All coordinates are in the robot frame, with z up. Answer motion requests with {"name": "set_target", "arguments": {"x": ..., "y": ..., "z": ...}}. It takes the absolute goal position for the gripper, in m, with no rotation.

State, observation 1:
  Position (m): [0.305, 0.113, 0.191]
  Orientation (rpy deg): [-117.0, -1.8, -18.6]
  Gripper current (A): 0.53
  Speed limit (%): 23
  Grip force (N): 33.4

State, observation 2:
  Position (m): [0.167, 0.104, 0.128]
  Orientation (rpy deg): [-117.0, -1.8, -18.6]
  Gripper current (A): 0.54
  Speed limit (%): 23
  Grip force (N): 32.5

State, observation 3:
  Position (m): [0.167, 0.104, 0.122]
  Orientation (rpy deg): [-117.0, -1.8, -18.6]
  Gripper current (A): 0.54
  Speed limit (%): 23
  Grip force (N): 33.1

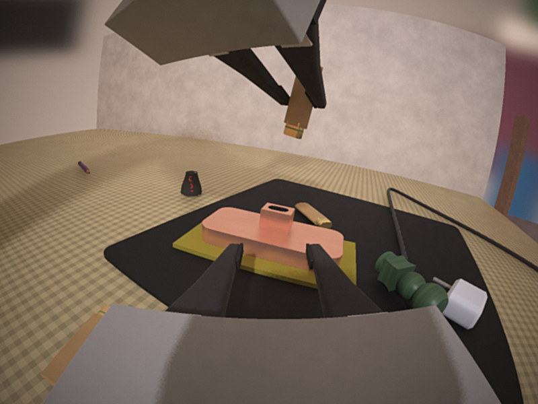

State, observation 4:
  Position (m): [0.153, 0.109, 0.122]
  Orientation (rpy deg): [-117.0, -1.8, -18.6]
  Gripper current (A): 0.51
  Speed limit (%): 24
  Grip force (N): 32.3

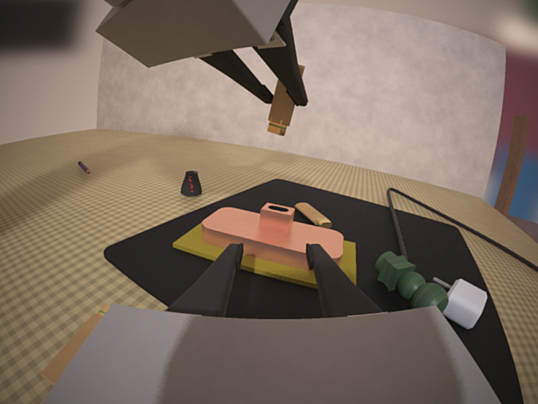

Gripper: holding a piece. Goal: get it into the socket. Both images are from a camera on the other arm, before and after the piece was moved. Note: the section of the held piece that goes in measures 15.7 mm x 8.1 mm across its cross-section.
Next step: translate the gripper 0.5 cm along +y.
{"name": "set_target", "arguments": {"x": 0.153, "y": 0.114, "z": 0.122}}
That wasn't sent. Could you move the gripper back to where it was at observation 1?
{"name": "set_target", "arguments": {"x": 0.305, "y": 0.113, "z": 0.191}}
